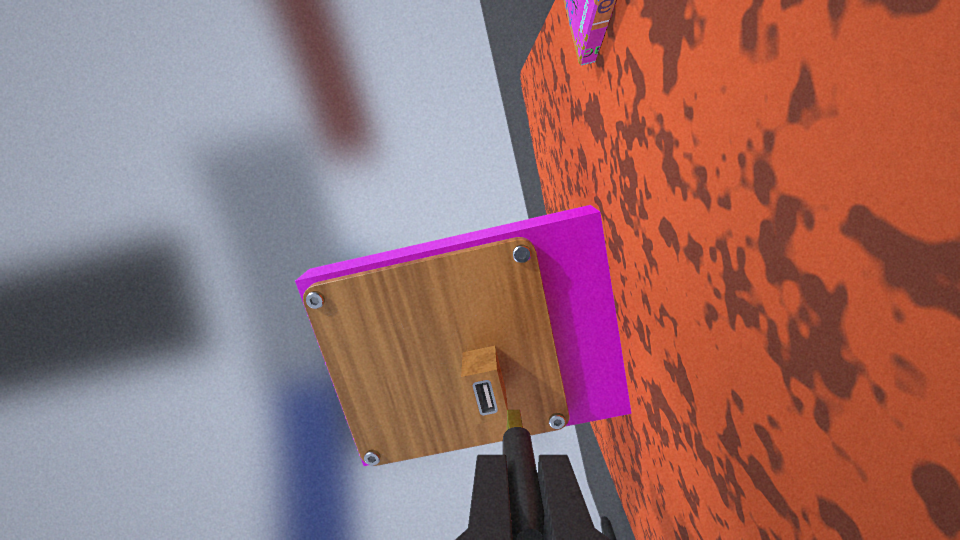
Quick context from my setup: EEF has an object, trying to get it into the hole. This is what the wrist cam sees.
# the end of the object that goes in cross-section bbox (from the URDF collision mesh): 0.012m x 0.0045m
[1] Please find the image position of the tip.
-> [513, 423]
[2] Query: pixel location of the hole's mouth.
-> [485, 397]
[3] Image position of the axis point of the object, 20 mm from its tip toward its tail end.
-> [518, 466]
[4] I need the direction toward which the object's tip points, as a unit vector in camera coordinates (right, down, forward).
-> [-0.02, -0.34, 0.94]
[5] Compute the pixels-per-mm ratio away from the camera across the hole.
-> 2.4
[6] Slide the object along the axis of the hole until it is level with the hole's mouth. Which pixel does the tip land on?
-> [511, 405]
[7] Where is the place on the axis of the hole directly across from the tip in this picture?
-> [485, 415]
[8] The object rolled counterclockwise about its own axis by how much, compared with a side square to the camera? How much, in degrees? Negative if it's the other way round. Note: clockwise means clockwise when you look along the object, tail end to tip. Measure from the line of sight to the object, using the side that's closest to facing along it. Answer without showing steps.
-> -7
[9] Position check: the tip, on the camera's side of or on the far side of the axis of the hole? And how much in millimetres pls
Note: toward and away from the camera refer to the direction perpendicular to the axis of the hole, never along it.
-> 3.8 mm to the far side
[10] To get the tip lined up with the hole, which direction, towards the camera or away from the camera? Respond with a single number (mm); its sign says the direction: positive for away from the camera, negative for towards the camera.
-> -3.8
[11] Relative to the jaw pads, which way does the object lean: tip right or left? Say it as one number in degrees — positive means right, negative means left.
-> -1
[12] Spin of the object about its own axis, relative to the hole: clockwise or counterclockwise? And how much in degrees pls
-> 13° clockwise
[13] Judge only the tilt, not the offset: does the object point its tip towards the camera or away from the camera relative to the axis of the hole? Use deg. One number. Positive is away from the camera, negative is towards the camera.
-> -2
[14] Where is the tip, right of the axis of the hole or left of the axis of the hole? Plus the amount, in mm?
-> 9.3 mm right
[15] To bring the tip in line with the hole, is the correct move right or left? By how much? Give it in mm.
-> 9.3 mm left
